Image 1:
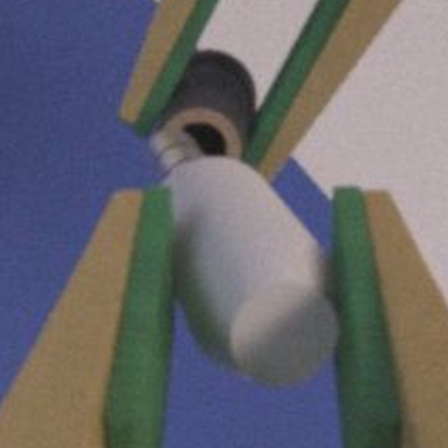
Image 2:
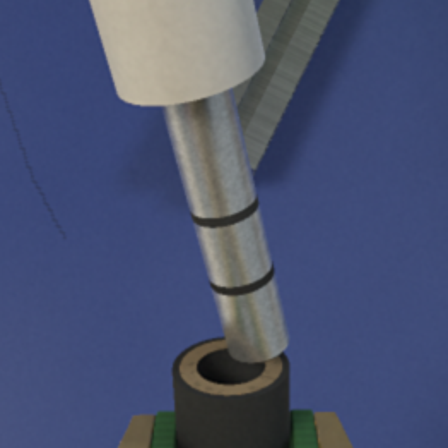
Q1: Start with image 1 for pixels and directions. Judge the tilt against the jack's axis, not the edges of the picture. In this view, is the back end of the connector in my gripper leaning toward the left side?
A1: No
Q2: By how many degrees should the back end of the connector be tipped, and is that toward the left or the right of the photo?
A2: 12°, toward the left.
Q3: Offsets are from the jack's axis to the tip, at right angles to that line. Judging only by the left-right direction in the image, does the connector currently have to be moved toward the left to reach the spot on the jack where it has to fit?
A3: No
